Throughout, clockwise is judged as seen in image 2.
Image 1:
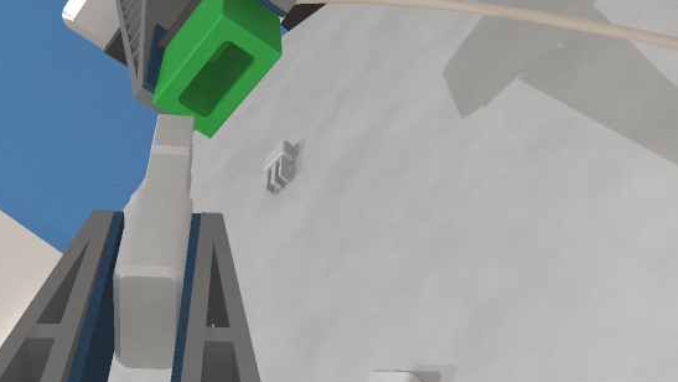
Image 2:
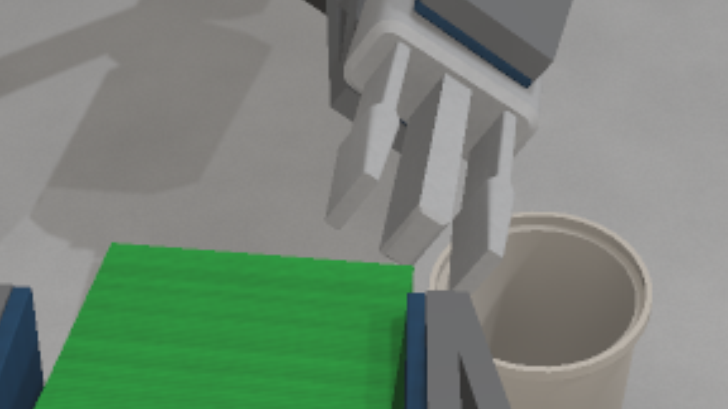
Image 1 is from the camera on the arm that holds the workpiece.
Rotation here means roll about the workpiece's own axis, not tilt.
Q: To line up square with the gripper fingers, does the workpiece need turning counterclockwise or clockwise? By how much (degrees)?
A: 3° clockwise

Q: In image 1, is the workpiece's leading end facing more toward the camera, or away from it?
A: away
